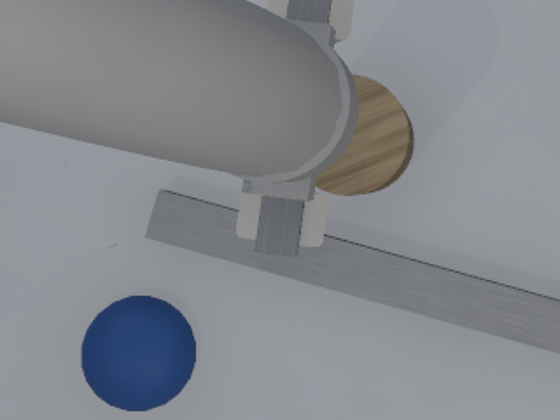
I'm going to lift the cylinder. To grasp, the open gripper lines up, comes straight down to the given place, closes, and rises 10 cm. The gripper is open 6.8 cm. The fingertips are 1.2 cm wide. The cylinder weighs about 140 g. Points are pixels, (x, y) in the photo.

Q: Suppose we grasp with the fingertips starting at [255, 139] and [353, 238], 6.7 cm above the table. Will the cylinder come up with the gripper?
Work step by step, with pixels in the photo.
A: Way in: clear.
The fingers overlap it by 2.1 cm from their tips.
They meet a corner or a slope.
That's too steep for friction to hold.
Answer: No
